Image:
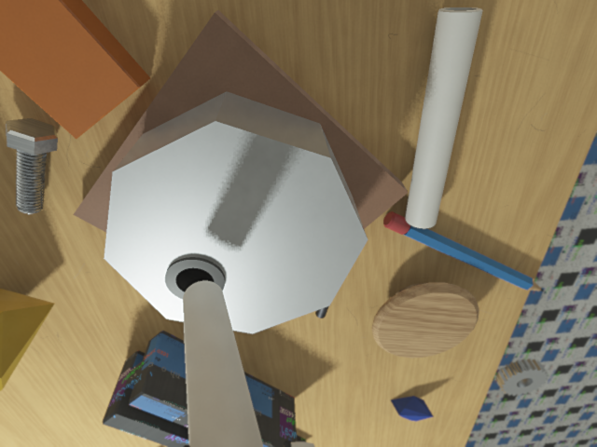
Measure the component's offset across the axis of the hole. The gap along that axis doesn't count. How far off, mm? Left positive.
-4.4 mm

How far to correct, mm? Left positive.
4.4 mm

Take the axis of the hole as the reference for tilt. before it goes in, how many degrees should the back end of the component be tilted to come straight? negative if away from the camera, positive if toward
-20°

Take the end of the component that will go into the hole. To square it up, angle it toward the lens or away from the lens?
Toward the lens

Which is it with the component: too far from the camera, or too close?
Too close to the camera, 3.0 mm.

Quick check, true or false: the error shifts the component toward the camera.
True

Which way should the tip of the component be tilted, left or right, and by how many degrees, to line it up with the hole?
Right, 9 degrees

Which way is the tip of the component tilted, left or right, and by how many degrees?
Left, 9 degrees
